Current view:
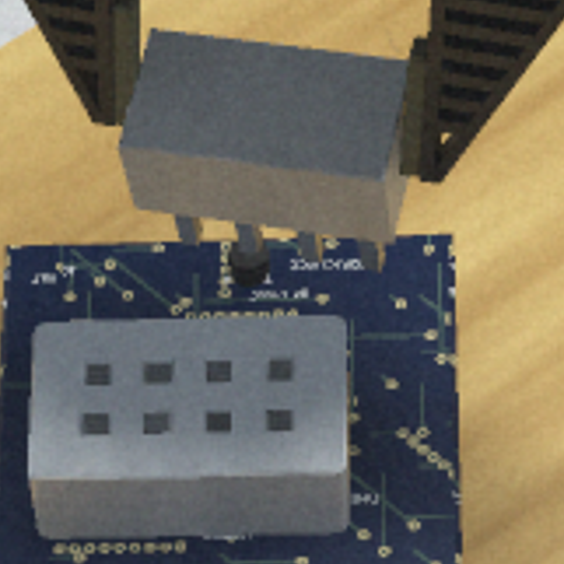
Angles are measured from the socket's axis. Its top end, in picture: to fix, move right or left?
right
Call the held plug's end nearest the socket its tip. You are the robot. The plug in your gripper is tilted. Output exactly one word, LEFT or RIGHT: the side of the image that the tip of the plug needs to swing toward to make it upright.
LEFT
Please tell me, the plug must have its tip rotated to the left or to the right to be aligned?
To the left.
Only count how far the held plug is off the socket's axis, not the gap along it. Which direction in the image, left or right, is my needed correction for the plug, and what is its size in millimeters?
Left, 15 mm
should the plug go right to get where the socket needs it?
no
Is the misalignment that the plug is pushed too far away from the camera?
Yes
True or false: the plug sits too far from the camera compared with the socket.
True
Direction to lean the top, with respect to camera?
Away from the camera.
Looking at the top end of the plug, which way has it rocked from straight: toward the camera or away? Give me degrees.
Toward the camera, 8°
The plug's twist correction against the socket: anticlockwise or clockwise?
The twist correction is anticlockwise.
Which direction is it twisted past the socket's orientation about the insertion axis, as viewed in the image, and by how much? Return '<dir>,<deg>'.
clockwise,13
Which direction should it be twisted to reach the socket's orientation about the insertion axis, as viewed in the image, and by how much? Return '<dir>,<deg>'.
counterclockwise,13
